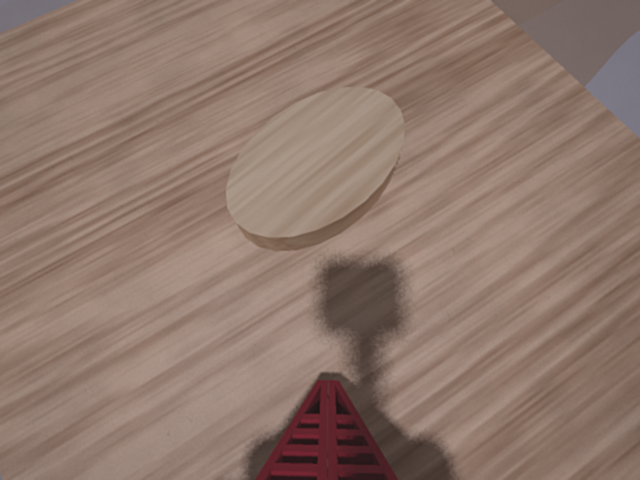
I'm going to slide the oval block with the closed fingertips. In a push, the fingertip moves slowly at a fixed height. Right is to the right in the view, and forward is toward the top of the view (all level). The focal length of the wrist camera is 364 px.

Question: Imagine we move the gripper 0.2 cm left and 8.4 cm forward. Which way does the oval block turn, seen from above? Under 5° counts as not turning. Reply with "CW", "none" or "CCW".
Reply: none

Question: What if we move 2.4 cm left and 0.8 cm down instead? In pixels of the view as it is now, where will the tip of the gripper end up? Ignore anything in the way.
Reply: [272, 395]
